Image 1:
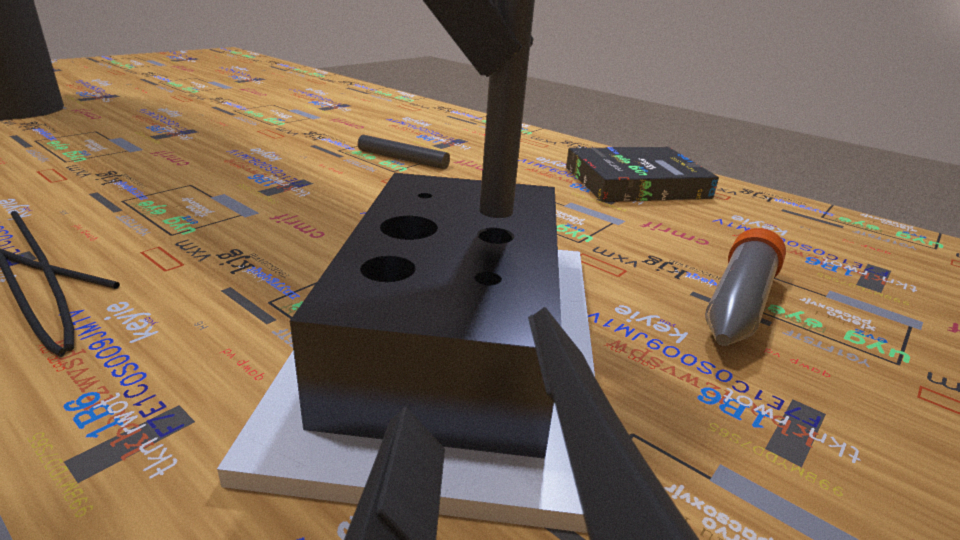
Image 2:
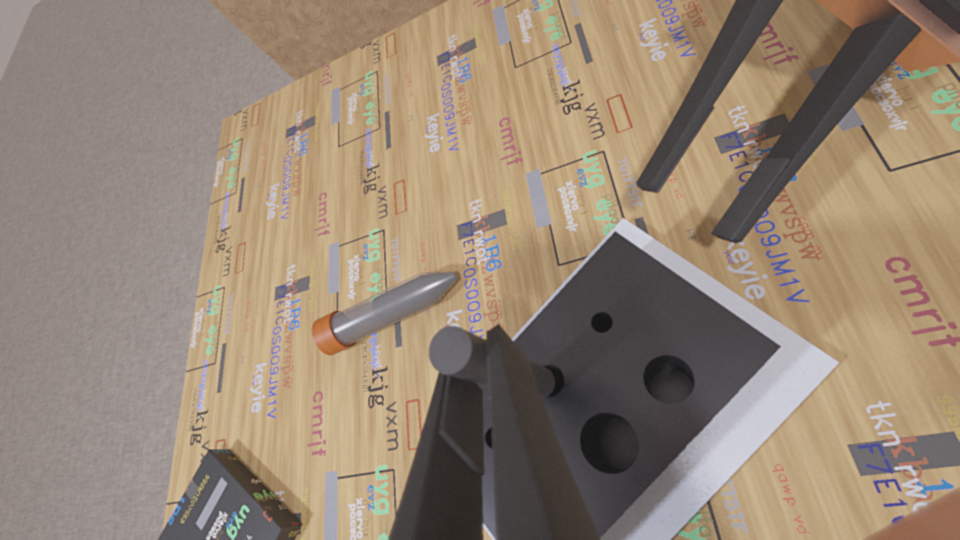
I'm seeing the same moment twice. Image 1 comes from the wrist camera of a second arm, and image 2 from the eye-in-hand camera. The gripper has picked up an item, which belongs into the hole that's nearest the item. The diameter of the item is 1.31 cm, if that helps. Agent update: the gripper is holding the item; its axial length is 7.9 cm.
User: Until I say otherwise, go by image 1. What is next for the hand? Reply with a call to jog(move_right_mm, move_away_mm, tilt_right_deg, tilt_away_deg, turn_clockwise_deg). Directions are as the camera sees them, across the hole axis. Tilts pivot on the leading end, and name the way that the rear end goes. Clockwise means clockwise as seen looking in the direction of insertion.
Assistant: jog(0.5, -2.1, -1, -1, 0)
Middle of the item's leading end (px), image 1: (496, 211)
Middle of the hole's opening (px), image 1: (495, 235)
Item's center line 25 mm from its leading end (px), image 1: (501, 148)
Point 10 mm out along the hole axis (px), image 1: (497, 211)
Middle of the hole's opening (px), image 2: (547, 380)
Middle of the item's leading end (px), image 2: (539, 382)
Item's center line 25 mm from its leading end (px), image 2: (518, 374)
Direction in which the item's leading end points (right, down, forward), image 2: [0.42, 0.33, 0.85]
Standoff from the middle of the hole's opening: 9.2 mm
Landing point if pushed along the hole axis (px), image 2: (545, 384)
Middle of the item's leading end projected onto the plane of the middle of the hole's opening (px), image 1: (494, 233)
